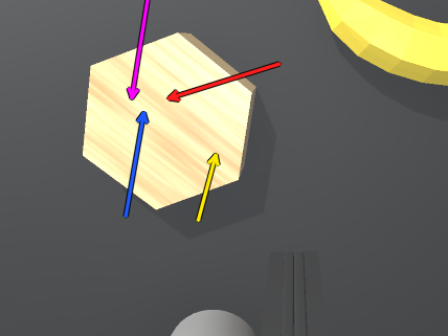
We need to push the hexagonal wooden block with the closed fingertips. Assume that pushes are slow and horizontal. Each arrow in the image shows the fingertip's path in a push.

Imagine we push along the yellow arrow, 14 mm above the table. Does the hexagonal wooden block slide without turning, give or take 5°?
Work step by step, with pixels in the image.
The push goes from (198, 220) to (215, 155).
In the image, it goes mostly up.
The center of mass is at (173, 119).
The push's line passes right of the center of mass.
Pushing up, right of the center of mass, turns it counterclockwise.
Answer: No
